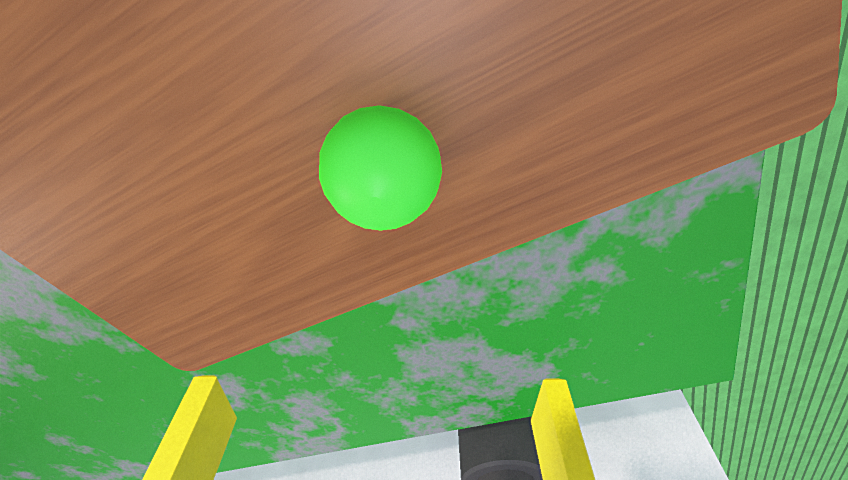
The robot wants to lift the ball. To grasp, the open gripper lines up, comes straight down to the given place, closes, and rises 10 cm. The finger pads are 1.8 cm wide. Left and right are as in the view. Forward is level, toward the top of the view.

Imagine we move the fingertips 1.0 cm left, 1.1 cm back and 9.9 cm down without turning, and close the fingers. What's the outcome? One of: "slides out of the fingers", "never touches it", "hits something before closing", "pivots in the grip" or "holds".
slides out of the fingers

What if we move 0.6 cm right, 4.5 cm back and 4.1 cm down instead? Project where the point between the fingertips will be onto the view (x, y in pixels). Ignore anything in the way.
[414, 366]
